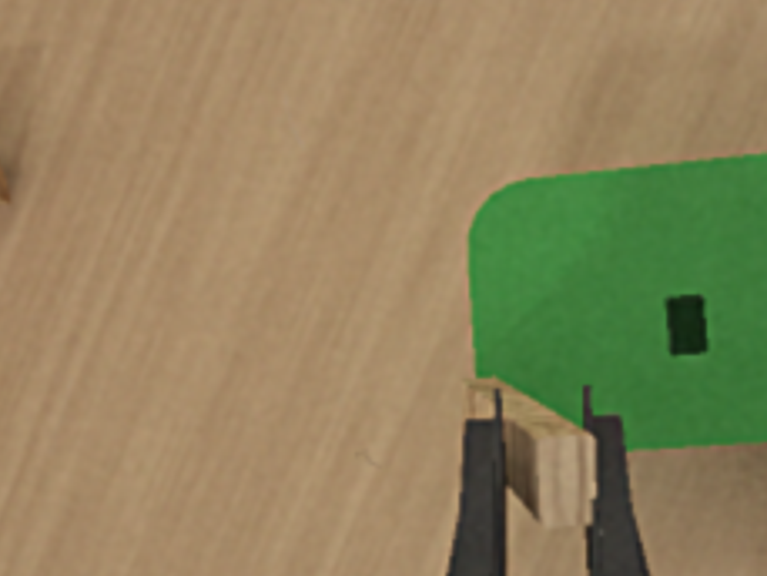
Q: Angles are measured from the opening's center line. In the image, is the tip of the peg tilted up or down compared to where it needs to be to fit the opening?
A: up
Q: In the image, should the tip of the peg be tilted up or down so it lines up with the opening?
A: down
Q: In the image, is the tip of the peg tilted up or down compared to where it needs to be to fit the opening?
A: up
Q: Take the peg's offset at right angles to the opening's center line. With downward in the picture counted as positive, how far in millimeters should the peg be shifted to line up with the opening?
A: -10 mm
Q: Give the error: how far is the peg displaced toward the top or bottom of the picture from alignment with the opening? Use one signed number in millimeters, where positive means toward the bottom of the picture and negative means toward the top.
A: +10 mm
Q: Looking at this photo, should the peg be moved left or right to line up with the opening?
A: It should be moved right.
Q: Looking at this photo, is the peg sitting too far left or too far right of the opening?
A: It's sitting too far left.
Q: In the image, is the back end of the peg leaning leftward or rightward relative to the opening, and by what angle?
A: Rightward, 21°
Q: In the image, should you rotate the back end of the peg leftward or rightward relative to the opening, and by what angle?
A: Leftward, 21°
